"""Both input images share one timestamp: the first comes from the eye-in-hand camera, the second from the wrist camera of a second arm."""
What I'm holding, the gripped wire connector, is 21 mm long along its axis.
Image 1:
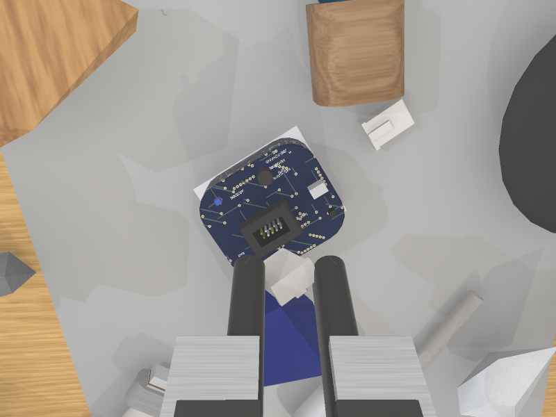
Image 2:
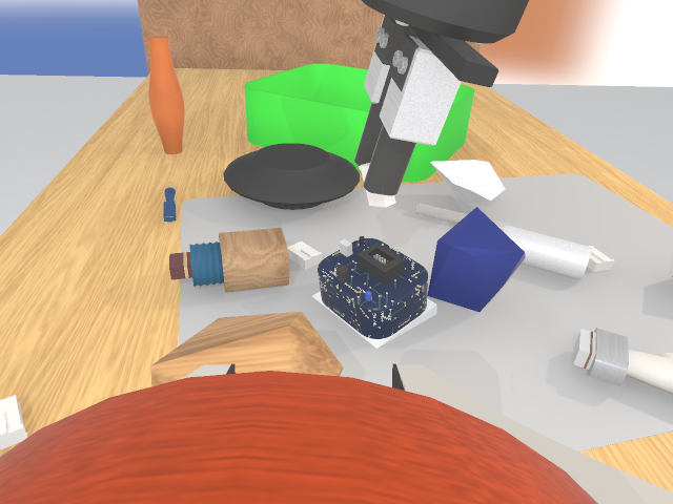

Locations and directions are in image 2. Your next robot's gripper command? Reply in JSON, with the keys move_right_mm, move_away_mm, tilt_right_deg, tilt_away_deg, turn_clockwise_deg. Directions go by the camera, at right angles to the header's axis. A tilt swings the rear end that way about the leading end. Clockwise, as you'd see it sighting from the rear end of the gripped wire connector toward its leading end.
{"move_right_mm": -1.6, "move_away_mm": 0.9, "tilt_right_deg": 11, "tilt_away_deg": -17, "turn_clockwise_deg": -3}

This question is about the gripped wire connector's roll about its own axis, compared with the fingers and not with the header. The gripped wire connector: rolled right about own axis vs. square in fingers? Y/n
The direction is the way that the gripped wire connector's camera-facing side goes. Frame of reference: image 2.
Yes
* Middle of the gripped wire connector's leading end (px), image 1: [271, 266]
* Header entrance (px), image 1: [271, 231]
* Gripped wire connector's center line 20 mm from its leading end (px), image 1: [295, 281]
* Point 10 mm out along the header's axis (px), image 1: [272, 240]
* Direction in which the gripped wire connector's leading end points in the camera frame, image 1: [-0.37, -0.11, 0.92]
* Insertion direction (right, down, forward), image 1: [-0.04, -0.25, 0.97]
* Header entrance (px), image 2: [380, 256]
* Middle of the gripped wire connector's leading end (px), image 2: [382, 204]
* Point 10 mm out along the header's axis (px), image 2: [380, 241]
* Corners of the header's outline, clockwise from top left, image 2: [367, 253], [376, 247], [394, 258], [384, 264]
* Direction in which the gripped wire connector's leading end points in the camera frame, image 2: [0.25, 0.91, 0.32]
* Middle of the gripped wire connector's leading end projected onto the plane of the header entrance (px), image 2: [383, 257]
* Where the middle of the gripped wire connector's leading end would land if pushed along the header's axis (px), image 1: [268, 235]

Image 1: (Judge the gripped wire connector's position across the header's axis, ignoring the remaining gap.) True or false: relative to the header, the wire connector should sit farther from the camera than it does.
False

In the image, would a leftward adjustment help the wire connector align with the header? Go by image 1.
No

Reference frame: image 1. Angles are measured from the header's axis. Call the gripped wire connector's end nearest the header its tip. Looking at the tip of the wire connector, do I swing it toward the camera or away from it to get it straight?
Toward

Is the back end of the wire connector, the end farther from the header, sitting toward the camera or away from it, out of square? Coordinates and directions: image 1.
Toward the camera
